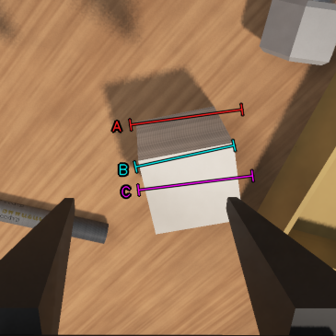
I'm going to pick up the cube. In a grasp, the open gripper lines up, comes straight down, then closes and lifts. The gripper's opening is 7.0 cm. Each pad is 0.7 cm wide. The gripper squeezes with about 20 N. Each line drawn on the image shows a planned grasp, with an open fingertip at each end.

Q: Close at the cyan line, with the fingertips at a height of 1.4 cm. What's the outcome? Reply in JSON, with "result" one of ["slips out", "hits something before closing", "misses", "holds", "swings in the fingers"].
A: {"result": "holds"}
